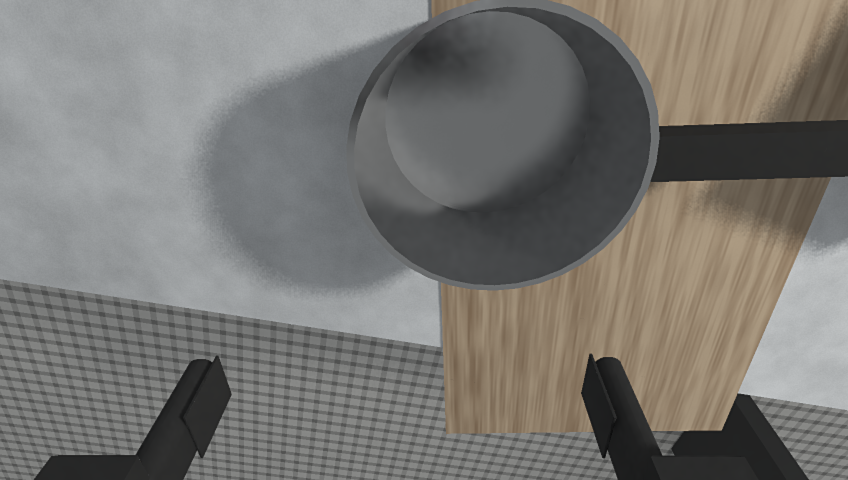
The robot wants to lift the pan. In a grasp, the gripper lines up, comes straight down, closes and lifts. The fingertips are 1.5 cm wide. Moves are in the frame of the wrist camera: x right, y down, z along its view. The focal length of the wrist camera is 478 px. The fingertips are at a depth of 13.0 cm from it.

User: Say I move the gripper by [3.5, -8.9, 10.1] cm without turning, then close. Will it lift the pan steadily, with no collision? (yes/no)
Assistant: no

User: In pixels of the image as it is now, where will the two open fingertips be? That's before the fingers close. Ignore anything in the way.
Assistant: [384, 134] and [587, 130]
